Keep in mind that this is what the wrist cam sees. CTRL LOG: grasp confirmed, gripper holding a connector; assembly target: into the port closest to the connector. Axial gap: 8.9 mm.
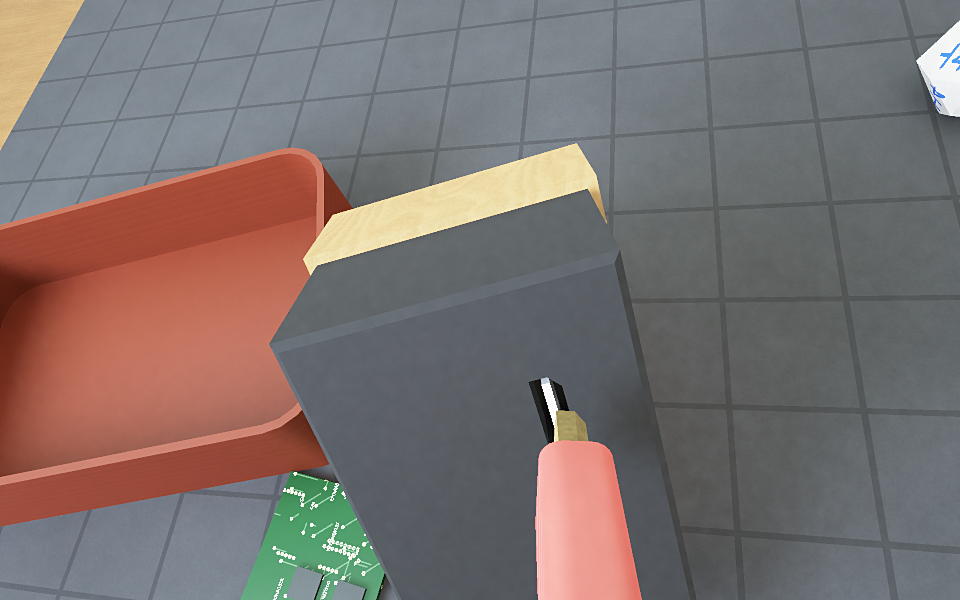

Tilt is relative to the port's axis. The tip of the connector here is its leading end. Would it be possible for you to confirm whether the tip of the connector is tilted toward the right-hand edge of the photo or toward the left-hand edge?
It is tilted toward the right-hand edge.

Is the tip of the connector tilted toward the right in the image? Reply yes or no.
yes

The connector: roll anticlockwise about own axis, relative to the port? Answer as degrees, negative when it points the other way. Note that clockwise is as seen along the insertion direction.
-16.7

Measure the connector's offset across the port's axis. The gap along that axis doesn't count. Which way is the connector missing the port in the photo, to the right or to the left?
It's missing it to the right.

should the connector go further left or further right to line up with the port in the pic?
further left

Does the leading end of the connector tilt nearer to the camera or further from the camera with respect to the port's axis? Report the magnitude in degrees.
0.9 deg further
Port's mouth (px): (554, 414)
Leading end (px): (568, 448)
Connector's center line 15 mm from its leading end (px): (576, 521)
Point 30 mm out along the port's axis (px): (578, 559)
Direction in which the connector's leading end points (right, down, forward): [0.06, -0.43, 0.90]
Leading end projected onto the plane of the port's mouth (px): (561, 413)
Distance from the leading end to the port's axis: 1.2 mm
